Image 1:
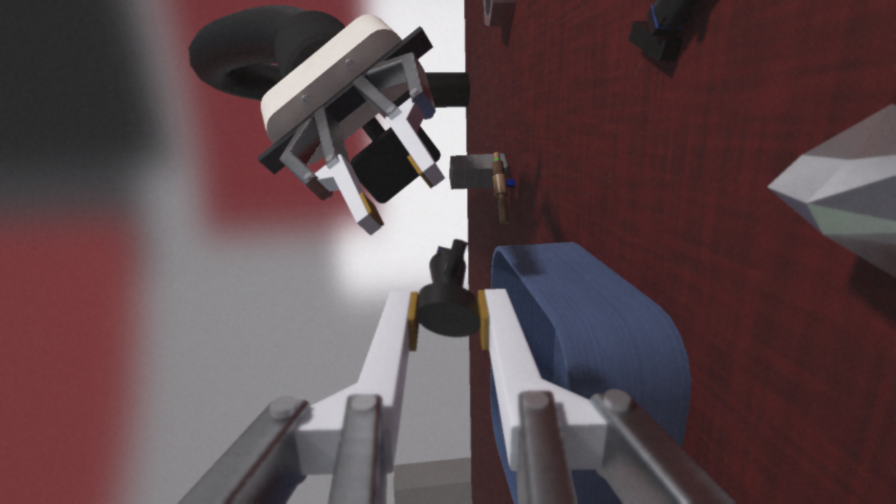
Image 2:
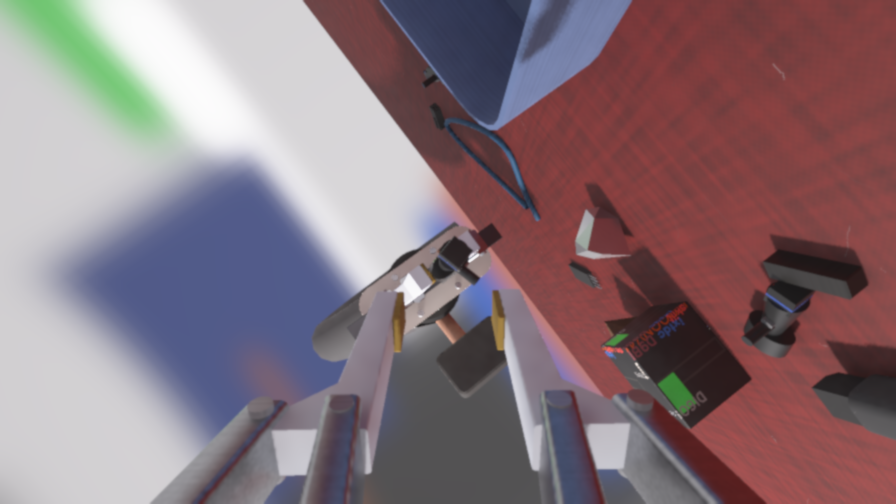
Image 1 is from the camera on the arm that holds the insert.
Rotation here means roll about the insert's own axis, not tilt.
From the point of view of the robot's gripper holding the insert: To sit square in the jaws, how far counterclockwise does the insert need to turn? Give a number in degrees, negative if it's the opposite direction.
+15

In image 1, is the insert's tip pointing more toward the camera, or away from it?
away

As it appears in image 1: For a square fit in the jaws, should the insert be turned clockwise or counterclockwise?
counterclockwise

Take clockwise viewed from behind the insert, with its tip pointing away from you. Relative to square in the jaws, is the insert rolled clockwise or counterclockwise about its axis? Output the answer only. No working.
clockwise
